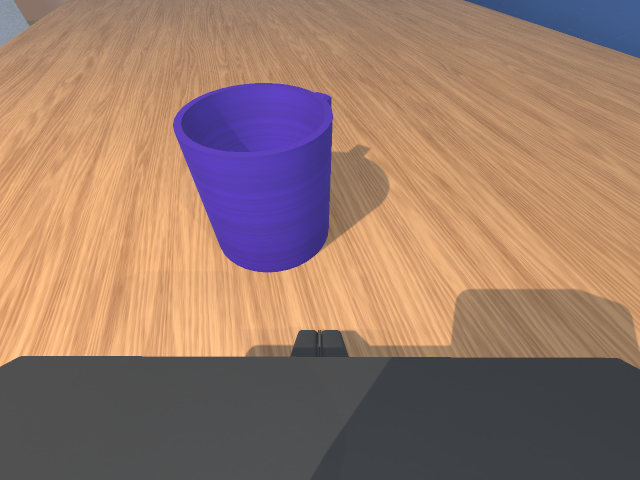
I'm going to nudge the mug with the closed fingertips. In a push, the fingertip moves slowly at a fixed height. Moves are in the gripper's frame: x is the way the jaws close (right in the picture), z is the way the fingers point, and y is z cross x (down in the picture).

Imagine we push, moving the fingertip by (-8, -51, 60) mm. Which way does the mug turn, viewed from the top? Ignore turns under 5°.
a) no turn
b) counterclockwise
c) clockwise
b
